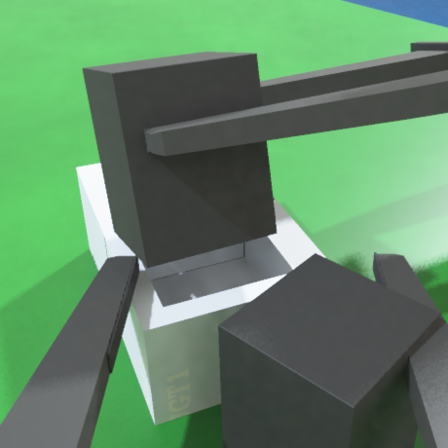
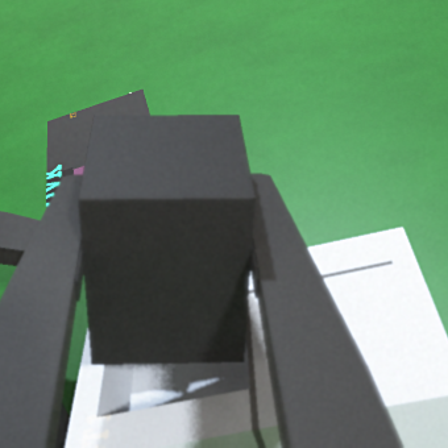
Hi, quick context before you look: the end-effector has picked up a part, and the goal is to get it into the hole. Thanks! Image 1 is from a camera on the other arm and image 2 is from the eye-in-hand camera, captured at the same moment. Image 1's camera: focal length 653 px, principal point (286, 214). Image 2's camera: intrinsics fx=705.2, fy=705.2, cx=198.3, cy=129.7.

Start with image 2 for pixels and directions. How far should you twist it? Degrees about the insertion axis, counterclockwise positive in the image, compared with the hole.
-3
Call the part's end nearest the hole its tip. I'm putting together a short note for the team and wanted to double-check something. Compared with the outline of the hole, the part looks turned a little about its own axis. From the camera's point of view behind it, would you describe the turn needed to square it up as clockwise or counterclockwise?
Clockwise
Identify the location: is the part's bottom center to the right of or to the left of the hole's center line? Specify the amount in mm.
right, 1 mm
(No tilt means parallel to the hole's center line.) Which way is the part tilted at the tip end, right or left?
Left
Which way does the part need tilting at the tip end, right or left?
Right
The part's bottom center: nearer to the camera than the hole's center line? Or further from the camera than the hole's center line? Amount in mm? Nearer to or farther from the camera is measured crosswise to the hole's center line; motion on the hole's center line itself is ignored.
further, 4 mm
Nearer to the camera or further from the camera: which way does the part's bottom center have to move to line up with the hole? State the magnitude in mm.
nearer, 4 mm
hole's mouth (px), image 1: (208, 250)
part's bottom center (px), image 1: (192, 232)
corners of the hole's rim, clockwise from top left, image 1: (127, 231), (244, 205), (295, 271), (162, 307)
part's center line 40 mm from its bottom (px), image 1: (168, 79)
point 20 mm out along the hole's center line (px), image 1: (205, 187)
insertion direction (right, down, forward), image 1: [-0.03, 0.84, 0.54]
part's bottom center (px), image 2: (167, 309)
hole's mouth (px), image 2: (174, 342)
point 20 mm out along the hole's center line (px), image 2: (149, 281)
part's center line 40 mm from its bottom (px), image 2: (167, 170)
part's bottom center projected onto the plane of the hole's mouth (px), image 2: (175, 329)
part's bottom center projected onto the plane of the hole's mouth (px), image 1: (193, 253)
